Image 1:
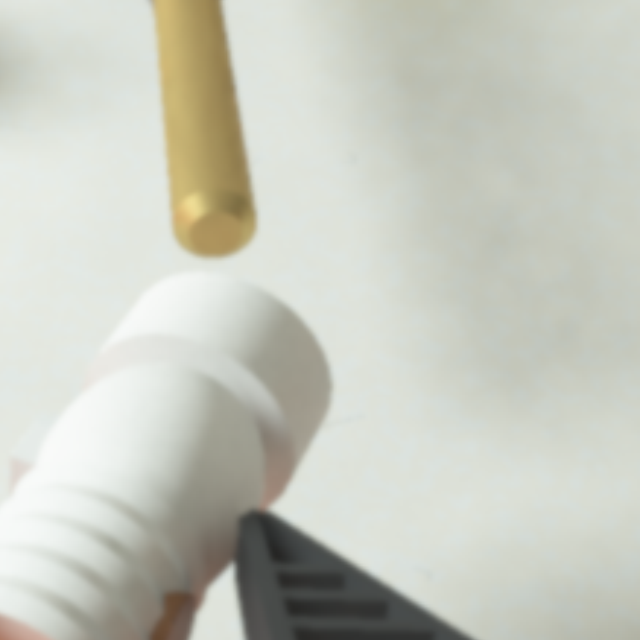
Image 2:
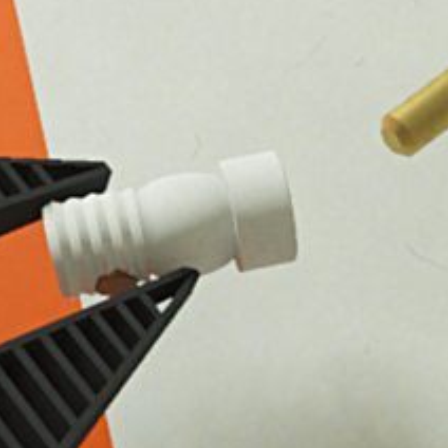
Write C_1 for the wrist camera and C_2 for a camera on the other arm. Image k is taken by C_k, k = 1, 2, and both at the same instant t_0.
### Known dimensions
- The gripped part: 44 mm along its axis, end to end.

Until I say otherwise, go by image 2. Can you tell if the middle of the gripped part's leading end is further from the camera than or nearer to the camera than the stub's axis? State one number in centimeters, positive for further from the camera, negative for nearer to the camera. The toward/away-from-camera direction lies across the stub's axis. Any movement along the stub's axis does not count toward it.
-0.3

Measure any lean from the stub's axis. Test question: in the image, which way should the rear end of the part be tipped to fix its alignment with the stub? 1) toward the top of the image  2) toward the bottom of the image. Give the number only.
2

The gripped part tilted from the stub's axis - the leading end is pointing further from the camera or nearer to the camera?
nearer

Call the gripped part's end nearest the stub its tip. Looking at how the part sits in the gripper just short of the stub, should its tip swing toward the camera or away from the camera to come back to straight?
Its tip should swing 9° away from the camera.
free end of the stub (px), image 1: [215, 233]
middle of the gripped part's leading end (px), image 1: [229, 363]
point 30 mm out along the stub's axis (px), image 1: [238, 415]
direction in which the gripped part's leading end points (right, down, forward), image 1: [0.45, -0.50, 0.74]
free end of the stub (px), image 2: [391, 141]
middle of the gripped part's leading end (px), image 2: [284, 206]
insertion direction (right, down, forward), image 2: [0.77, -0.60, 0.24]
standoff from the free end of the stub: 2.7 cm
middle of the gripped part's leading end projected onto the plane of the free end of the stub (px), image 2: [390, 127]
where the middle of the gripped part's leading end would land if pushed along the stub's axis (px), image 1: [209, 204]
